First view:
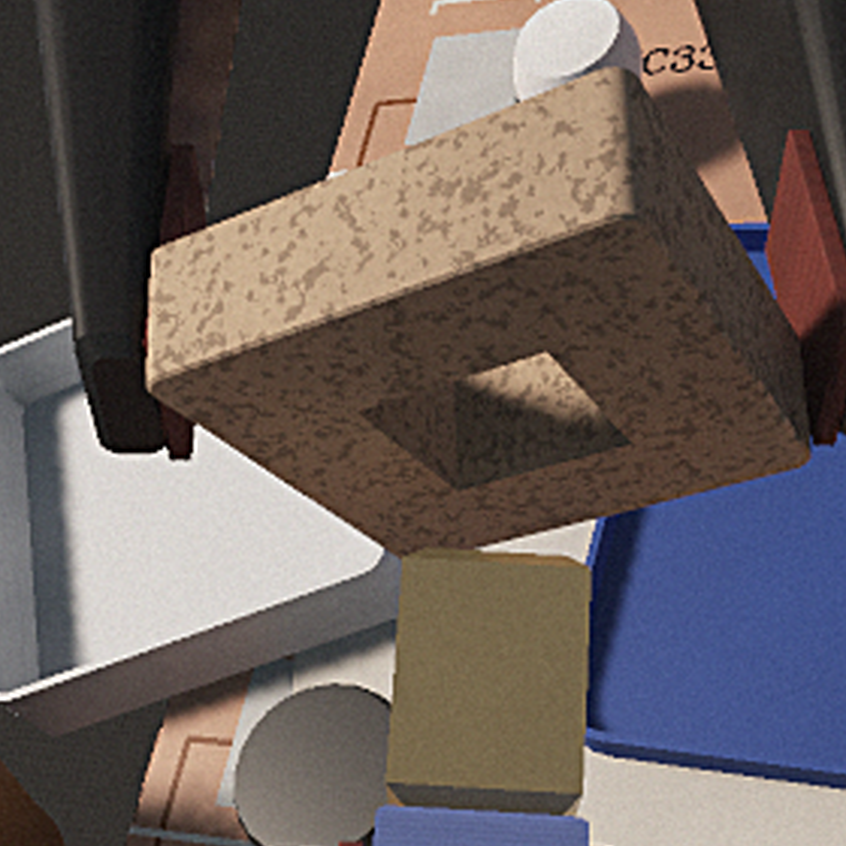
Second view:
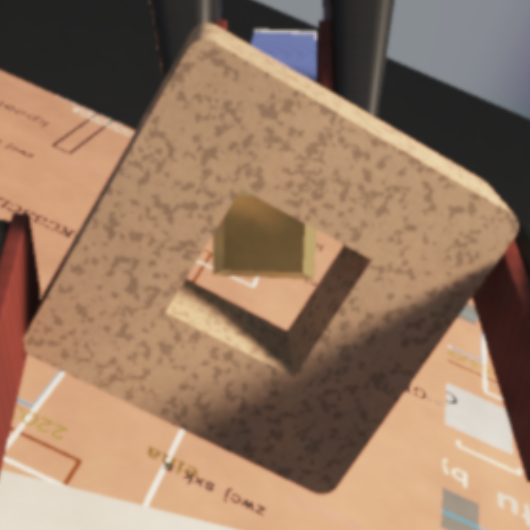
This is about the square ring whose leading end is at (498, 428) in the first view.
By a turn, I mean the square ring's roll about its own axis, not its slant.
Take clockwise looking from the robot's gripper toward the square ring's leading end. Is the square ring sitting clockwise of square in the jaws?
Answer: Yes
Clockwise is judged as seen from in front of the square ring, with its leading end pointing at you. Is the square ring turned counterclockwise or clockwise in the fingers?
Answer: Counterclockwise
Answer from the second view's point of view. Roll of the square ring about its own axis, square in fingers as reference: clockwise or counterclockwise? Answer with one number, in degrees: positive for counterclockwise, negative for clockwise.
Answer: -29
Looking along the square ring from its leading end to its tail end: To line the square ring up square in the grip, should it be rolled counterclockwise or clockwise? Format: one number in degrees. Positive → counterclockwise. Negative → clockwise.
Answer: -29
